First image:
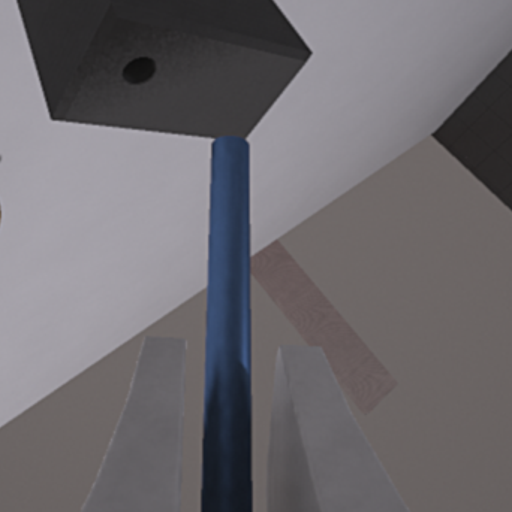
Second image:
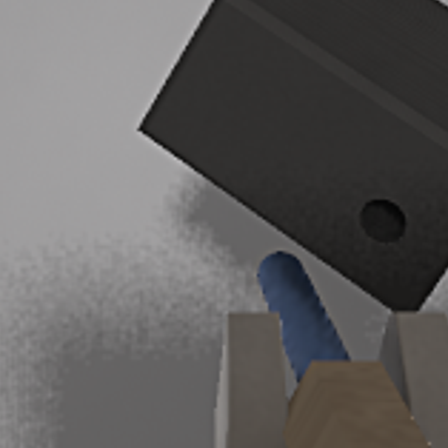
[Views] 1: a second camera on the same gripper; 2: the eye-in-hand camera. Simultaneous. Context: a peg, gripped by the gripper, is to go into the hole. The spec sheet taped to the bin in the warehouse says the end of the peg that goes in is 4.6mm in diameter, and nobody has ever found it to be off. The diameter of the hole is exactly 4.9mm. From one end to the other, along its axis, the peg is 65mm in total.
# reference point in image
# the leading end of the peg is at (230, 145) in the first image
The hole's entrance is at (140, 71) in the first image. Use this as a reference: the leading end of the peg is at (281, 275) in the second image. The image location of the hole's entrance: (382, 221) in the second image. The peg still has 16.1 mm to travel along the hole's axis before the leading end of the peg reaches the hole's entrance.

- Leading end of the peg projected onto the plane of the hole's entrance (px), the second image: (323, 215)

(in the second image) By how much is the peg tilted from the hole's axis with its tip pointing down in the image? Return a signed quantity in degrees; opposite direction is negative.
10

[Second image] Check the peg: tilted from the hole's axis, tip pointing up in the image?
No
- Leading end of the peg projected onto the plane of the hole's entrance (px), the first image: (184, 59)
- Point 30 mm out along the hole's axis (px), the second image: (307, 347)

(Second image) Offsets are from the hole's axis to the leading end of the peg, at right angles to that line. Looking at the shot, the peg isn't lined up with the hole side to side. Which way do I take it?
Right
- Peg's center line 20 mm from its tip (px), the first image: (228, 314)
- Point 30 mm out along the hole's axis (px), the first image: (225, 260)

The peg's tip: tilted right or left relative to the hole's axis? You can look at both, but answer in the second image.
Left
